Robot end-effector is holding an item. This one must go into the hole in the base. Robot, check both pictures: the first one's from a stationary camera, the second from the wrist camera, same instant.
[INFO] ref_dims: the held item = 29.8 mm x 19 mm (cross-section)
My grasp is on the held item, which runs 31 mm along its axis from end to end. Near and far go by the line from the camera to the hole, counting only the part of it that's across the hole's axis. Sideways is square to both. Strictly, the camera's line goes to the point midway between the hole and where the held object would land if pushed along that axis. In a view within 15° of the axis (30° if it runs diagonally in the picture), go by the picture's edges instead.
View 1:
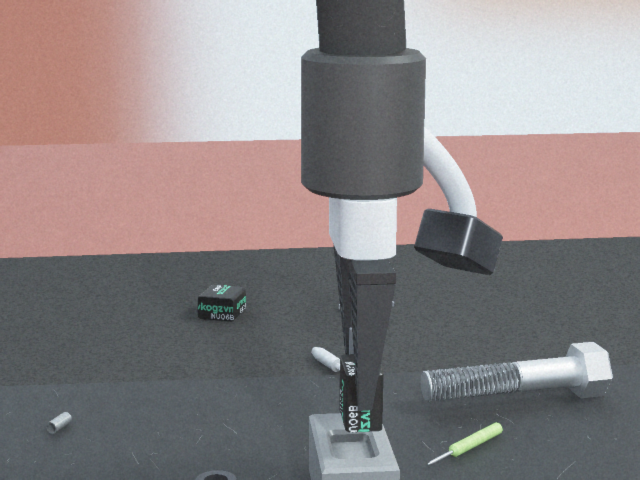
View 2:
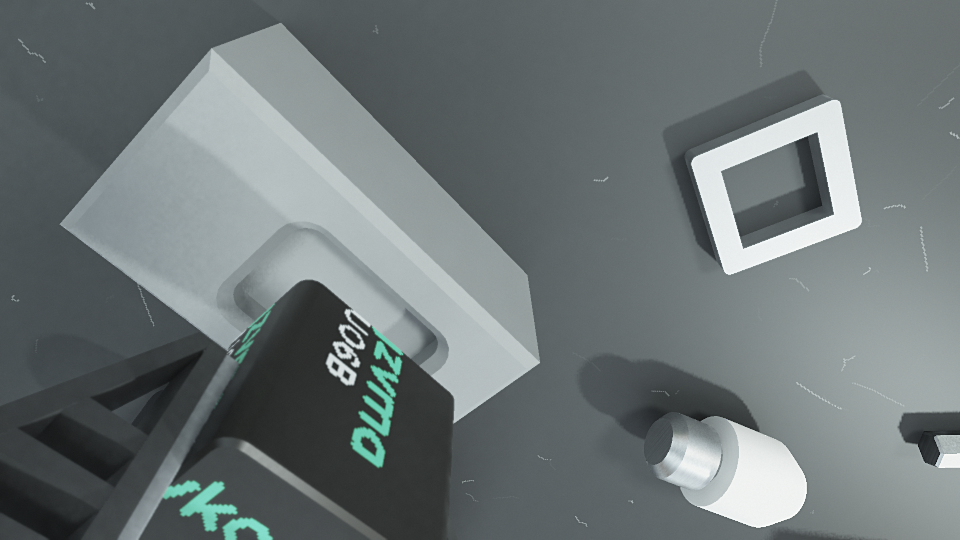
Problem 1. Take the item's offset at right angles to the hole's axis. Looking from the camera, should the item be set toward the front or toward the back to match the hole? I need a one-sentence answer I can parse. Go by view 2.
It should be set toward the back.

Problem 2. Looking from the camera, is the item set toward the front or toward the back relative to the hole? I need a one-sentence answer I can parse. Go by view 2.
It is set toward the front.

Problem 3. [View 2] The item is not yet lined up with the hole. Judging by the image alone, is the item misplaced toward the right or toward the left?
Toward the right

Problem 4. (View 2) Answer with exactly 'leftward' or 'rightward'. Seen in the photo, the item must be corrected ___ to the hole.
leftward

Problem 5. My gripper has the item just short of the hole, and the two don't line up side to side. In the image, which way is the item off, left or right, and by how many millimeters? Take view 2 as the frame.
Right, 3.9 mm
